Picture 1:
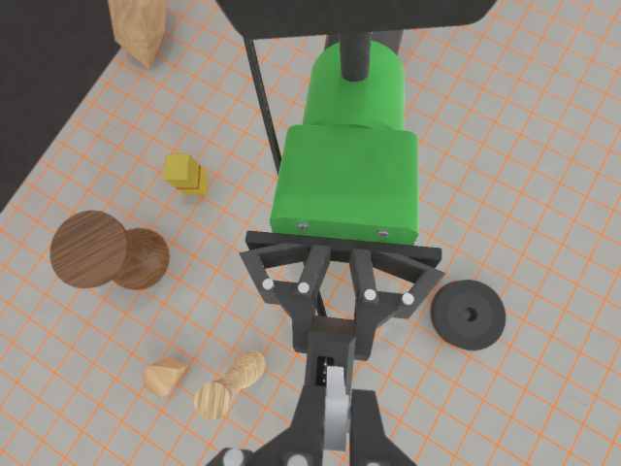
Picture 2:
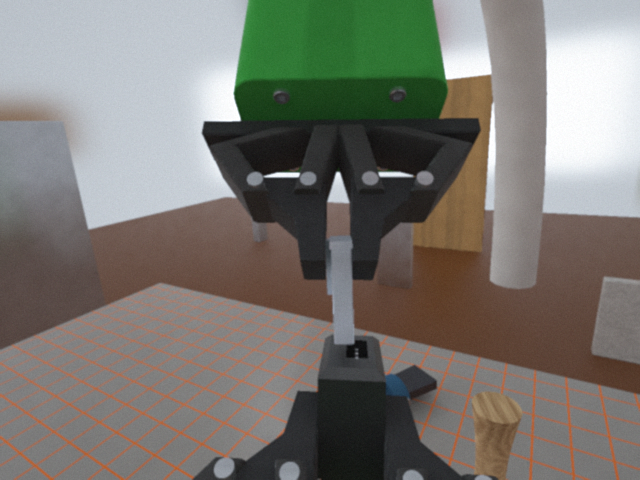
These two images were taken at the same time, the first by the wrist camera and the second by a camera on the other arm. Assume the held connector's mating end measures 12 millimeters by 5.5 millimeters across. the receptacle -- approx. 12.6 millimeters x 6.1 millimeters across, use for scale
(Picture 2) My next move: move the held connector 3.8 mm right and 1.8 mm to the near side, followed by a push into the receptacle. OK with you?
Not yet. Tilt the held connector's back end 2° right, pivoting on its tip. Twist it 3° clockwise, as seen from its back end. Then make that move, and push it straight in.
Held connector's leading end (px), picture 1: (334, 383)
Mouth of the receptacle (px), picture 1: (324, 374)
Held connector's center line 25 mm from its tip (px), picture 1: (335, 418)
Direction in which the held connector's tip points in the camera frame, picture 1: [0.06, 0.01, 1.00]
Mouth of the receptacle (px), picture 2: (356, 348)
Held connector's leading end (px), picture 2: (343, 336)
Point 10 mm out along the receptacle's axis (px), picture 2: (357, 314)
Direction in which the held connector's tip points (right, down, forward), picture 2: [0.04, 0.99, 0.13]
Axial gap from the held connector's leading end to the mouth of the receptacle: 2.8 mm
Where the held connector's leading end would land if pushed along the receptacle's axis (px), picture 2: (343, 345)
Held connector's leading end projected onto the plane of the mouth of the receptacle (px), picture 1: (334, 380)
